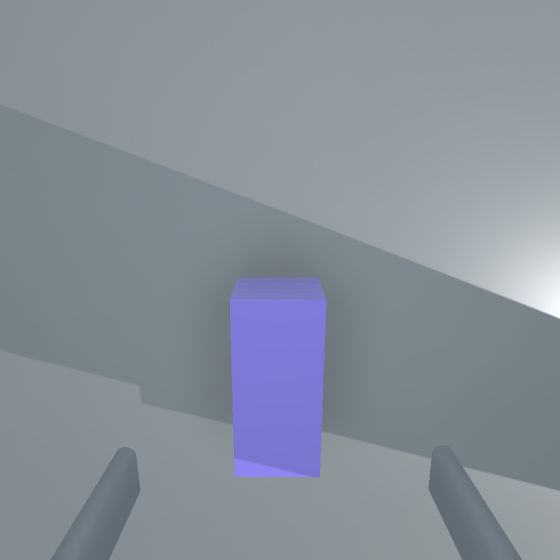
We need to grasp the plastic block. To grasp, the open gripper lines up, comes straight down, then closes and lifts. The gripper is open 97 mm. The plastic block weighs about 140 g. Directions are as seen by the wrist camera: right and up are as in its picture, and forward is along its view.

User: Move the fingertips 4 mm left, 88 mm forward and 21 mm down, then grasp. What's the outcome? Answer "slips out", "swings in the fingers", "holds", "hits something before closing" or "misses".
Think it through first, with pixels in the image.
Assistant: Open fingertips: (189, 429) and (361, 428)
Their height above the table: 9 mm
Way in: clear.
The fingers overlap it by 30 mm from their tips.
Width at the pads: 41 mm
Once gripped, the pads press on it head-on.
Weight: about 140 g
Center of mass: (277, 373), 41 mm horizontally from the middle of where it's gripped
The pads can hold that.
Answer: holds

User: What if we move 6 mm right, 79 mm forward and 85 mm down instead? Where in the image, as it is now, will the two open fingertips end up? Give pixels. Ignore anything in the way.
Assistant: (204, 554) and (382, 553)

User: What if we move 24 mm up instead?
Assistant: (139, 397) and (428, 394)

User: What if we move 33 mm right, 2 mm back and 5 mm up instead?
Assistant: (236, 455) and (529, 453)

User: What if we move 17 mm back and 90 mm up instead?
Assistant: (118, 188) and (451, 185)

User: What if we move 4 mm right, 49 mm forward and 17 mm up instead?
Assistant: (186, 381) and (395, 379)

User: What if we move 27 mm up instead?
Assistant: (139, 388) and (428, 386)
